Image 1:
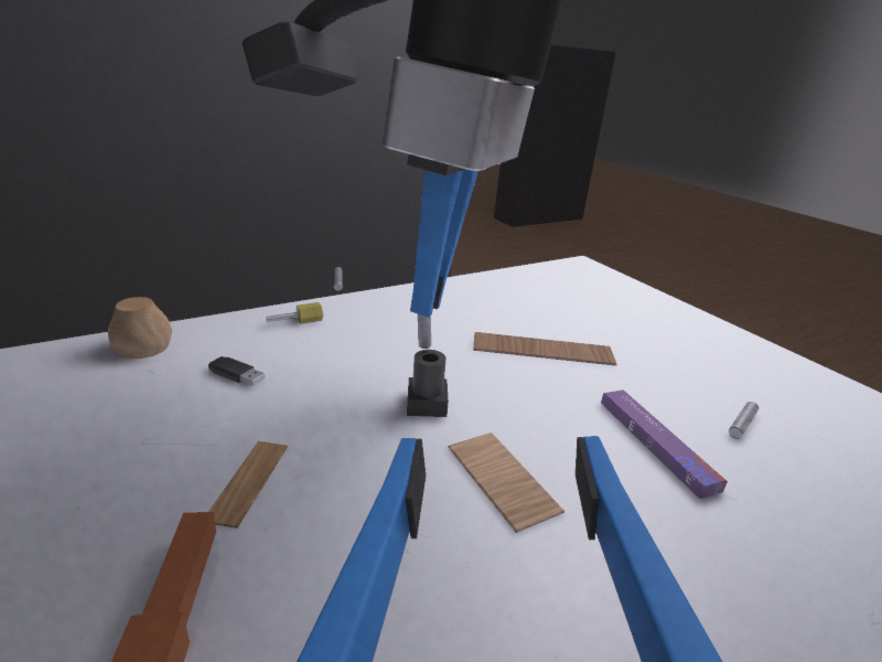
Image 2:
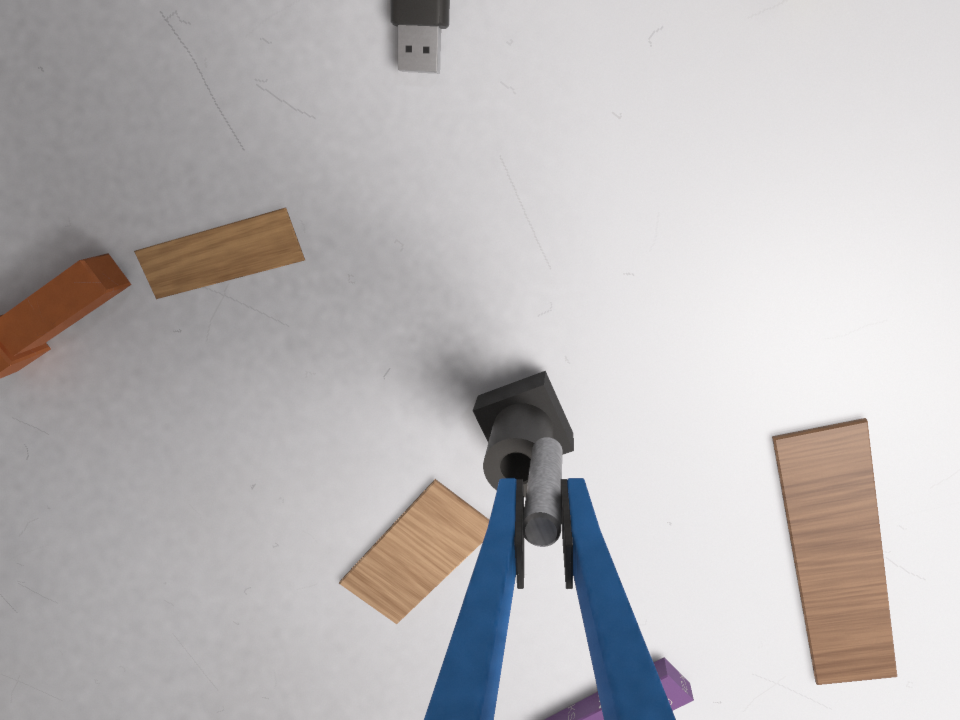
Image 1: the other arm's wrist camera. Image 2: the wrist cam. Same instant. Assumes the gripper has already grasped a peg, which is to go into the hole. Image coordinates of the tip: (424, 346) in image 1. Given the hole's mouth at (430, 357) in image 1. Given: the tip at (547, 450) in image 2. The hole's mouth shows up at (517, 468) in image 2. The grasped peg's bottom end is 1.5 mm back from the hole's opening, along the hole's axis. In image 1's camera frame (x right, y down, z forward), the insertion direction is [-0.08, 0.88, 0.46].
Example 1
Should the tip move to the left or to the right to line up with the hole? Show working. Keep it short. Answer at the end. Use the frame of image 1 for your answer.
Tip at (424, 346), hole at (430, 357)
Gap along the axis ≈ 1.5 mm
Pushed straight in, it lands at (424, 348)
Its miss has a component of 6.0 px to the left
Scale that way ≈ 1.51 px/mm
Offset = 6.0 / 1.51 = 4.0 mm
Answer: right

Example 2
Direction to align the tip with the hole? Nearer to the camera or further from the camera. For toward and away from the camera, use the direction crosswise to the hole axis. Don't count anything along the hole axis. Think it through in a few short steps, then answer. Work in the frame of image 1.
Image 1: tip at (424, 346), hole at (430, 357)
Image 2: tip at (547, 450), hole at (517, 468)
Let g be the gap along the axis, d the offset away from image 1's camera, and s the offset to the right in image 1
s ≈ -4.0 mm
In image 1 it looks 7.1 mm out along the axis: 0.86 g + 0.51 d = 7.1
In image 2 it looks 8.0 mm across the axis (right is positive): 0.87 d + 0.49 s = 8.0
Solving: g = 1.5 mm, d = 11.4 mm
Answer: nearer

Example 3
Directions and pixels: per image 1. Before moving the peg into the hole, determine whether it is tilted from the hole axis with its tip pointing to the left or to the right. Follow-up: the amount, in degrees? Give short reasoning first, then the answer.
Tip at (424, 346)
20 mm back along its center line: (424, 319)
If it were straight, that would be at (426, 319)
The difference has a component of 2.5 px to the left
At about 1.53 px/mm, that's 2.5 / 1.53 = 1.6 mm
Its rear end leans asin(1.6 / 20) = 5° that way, so its tip points to the right
Answer: 5 deg right

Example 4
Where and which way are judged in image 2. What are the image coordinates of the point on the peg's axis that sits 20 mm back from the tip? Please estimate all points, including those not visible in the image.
(544, 481)

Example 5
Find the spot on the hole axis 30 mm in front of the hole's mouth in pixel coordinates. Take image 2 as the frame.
(507, 529)

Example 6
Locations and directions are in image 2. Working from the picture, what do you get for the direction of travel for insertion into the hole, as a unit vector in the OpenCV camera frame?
[0.14, -0.36, 0.92]

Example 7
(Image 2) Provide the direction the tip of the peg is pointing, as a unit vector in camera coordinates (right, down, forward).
[0.14, -0.27, 0.95]

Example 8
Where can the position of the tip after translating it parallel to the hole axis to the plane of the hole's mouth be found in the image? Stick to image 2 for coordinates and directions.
(547, 447)
